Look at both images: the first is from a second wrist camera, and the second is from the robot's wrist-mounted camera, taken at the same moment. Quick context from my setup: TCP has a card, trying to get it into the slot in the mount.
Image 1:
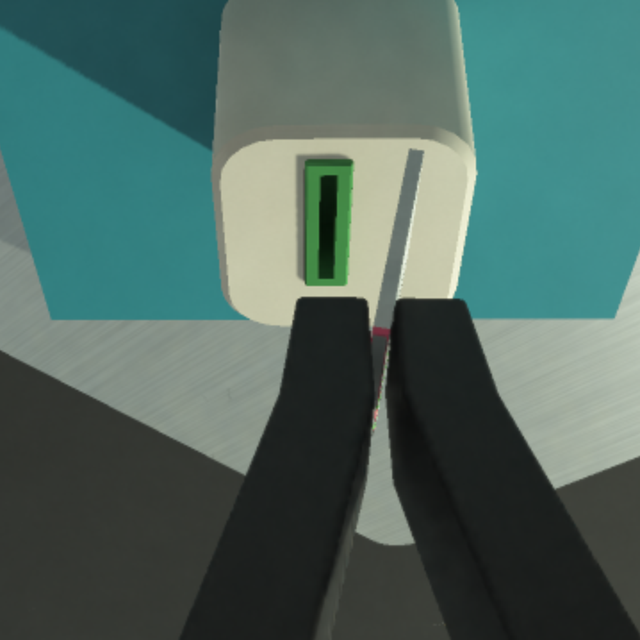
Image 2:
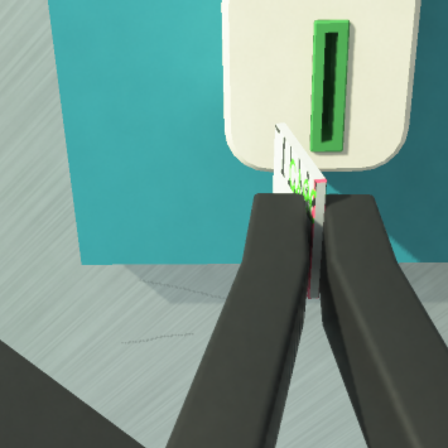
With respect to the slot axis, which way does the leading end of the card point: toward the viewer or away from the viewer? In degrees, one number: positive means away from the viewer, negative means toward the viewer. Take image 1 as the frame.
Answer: 0

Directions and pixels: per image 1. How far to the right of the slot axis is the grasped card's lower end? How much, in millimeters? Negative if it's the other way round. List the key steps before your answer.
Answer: Leading end at (407, 207), slot at (327, 229)
Gap along the axis ≈ 10.1 mm
Pushed straight in, it lands at (404, 158)
Its miss has a component of 79.7 px to the right
Scale that way ≈ 6.4 px/mm
Offset = 79.7 / 6.4 = 12.5 mm
Answer: 12.5

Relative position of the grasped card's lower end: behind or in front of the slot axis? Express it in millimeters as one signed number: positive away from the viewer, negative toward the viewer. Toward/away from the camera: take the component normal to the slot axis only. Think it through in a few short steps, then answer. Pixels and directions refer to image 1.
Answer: Image 1: leading end at (407, 207), slot at (327, 229)
Image 2: leading end at (278, 176), slot at (329, 89)
Let g be the gap along the axis, d the offset away from image 1's camera, and s the offset to the right in image 1
s ≈ 12.4 mm
In image 1 it looks -2.9 mm out along the axis: 0.74 g + 0.67 d - 0.03 s = -2.9
In image 2 it looks 14.4 mm out along the axis: 0.32 g - 0.92 d - 0.22 s = 14.4
Solving: g = 10.2 mm, d = -15.1 mm
Answer: -15.1

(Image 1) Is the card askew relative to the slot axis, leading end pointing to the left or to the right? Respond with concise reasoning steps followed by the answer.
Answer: Leading end at (407, 207)
30 mm back along its center line: (374, 376)
If it were straight, that would be at (419, 377)
The difference has a component of 44.4 px to the left
At about 7.66 px/mm, that's 44.4 / 7.66 = 5.8 mm
Its rear end leans asin(5.8 / 30) = 11° that way, so its leading end points to the right
Answer: right
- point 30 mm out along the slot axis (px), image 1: (329, 381)
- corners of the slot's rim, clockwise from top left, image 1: (320, 175), (338, 175), (334, 278), (318, 278)
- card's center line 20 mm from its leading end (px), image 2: (301, 214)
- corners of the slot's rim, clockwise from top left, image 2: (325, 32), (338, 32), (333, 142), (320, 143)
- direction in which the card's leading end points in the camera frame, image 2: [-0.17, -0.47, 0.87]
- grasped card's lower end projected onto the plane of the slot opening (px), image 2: (276, 158)

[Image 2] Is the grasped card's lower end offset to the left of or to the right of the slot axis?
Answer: left

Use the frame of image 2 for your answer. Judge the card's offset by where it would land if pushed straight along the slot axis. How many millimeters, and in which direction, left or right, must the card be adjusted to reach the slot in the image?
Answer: 14.0 mm, right
